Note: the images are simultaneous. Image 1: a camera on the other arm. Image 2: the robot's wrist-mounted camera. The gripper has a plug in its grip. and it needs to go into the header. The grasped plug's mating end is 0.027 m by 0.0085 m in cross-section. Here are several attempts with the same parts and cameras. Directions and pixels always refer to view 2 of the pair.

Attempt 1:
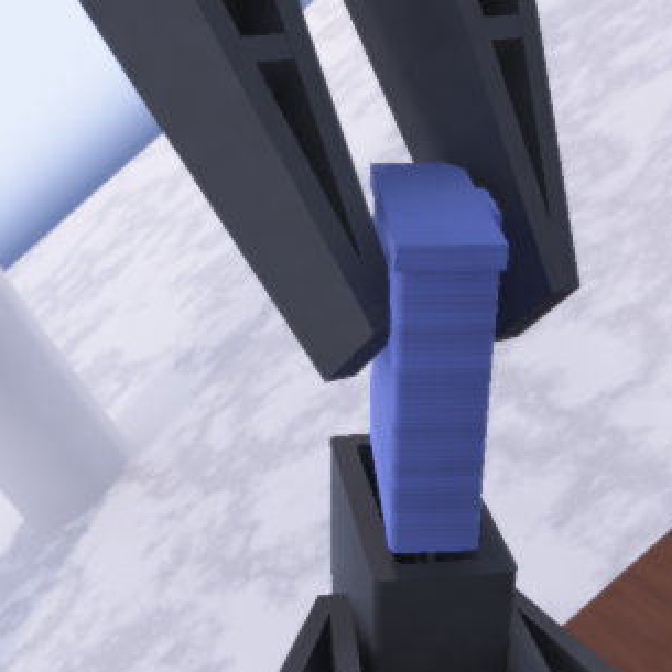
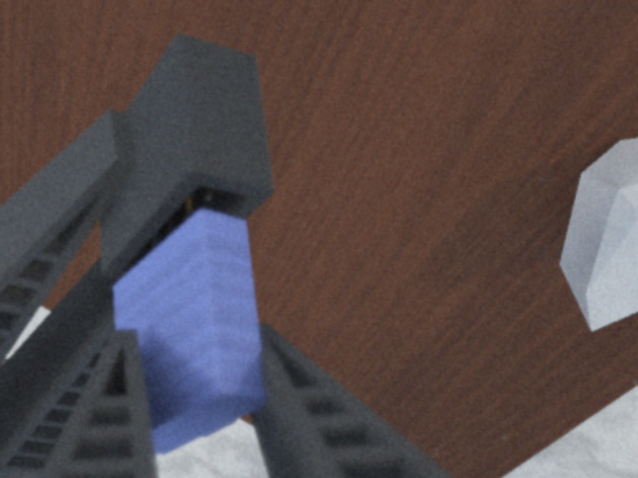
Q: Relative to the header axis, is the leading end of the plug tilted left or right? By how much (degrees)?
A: 0°

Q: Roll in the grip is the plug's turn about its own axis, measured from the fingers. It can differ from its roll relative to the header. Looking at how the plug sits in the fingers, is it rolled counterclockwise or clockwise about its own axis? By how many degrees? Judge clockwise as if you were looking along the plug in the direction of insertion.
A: clockwise, 29°

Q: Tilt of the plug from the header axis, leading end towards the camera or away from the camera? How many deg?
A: 0°

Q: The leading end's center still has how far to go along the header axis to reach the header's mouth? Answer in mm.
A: 2.2 mm

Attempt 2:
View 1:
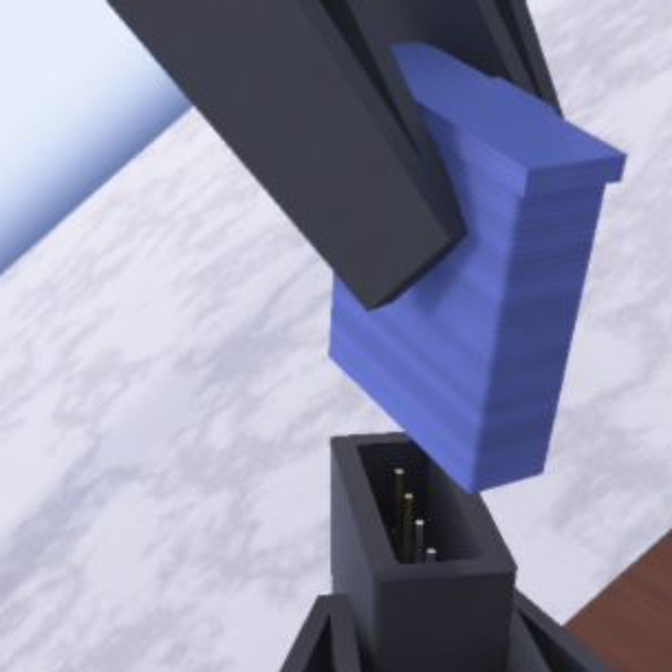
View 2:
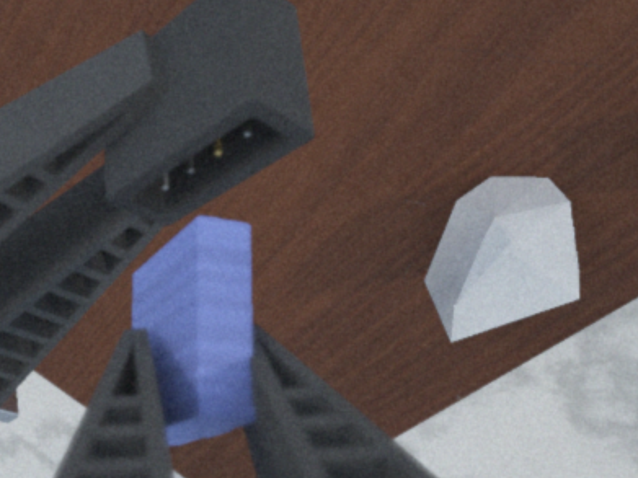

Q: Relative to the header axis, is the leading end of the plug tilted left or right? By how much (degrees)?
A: right, 4°

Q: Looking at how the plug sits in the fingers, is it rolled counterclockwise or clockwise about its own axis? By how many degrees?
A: clockwise, 19°

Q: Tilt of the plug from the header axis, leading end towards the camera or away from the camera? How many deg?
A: towards, 7°

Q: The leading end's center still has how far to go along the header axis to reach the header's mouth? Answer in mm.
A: 11.8 mm

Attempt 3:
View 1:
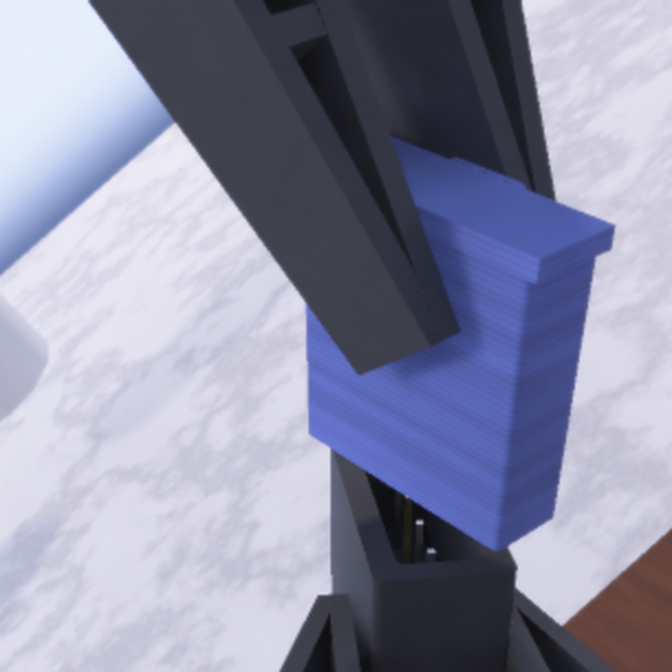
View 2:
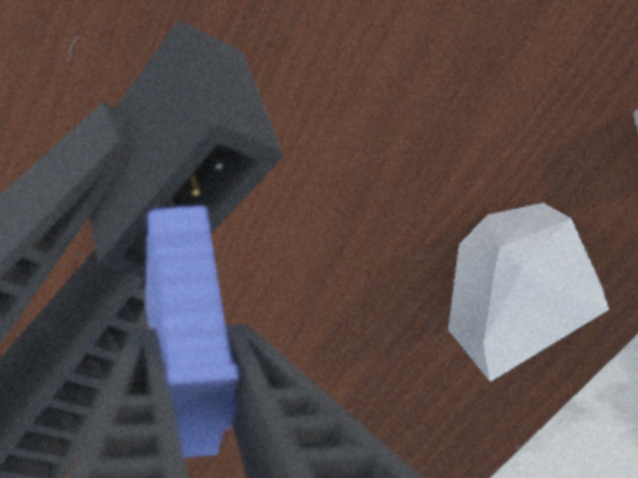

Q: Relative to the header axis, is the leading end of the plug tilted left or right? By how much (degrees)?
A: right, 7°

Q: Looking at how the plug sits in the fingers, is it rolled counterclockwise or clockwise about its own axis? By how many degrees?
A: 0°

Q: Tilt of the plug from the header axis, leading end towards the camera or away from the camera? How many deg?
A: towards, 5°

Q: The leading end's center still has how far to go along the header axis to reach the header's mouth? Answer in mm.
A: 5.4 mm

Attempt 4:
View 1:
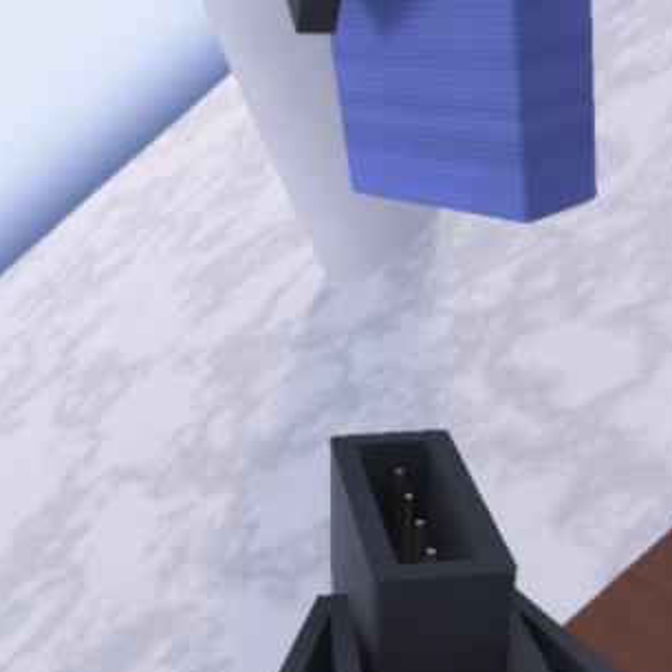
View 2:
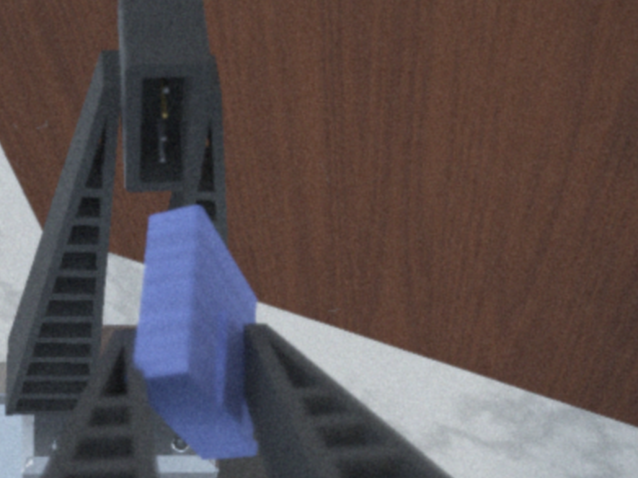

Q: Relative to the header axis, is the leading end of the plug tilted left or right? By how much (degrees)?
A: right, 8°

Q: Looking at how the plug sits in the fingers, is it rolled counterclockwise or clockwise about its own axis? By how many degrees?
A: counterclockwise, 26°

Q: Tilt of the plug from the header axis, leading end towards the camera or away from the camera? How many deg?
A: away, 3°

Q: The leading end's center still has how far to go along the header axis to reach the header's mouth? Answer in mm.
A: 29.6 mm

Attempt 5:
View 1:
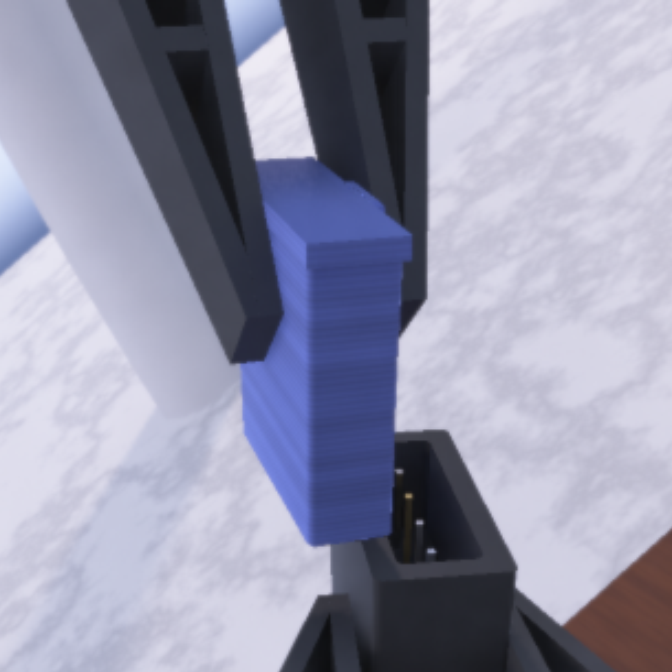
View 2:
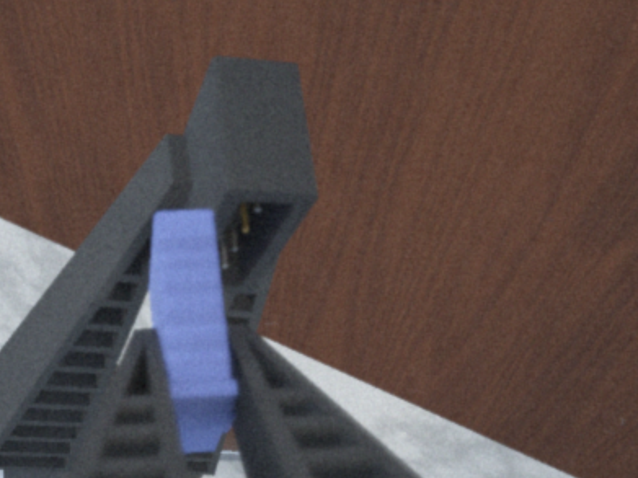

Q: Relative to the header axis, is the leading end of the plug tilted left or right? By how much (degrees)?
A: left, 1°

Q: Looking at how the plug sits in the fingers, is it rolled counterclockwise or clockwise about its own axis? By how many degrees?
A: 0°

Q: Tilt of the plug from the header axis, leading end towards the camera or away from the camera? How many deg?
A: towards, 1°

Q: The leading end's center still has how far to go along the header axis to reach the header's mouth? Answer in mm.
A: 2.2 mm

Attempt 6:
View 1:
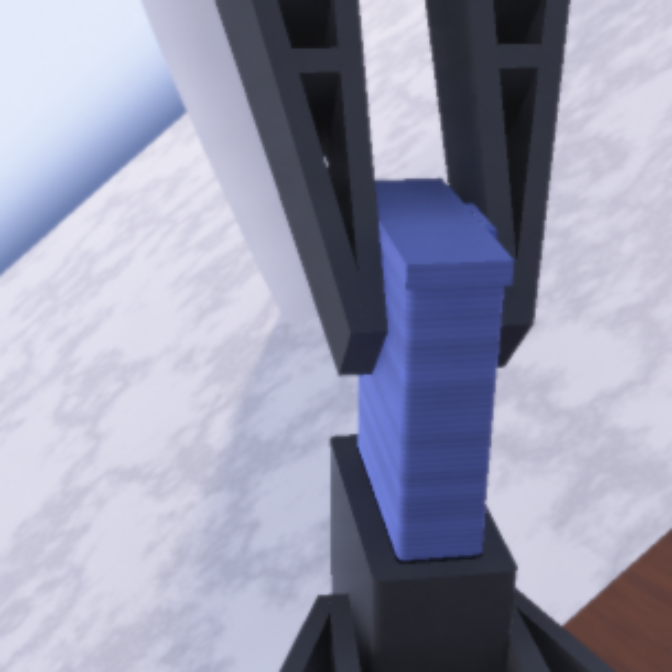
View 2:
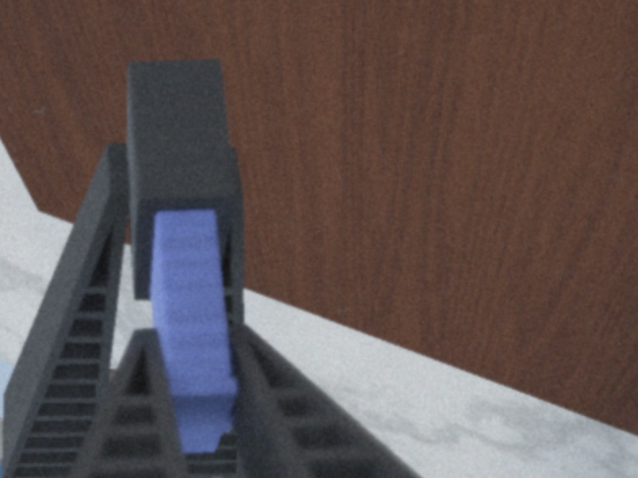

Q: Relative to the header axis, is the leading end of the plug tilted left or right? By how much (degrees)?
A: 0°

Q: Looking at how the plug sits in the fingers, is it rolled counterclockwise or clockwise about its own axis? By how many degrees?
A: 0°

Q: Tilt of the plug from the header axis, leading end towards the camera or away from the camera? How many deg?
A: 0°

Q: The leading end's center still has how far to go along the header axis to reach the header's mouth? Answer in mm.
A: 0.2 mm
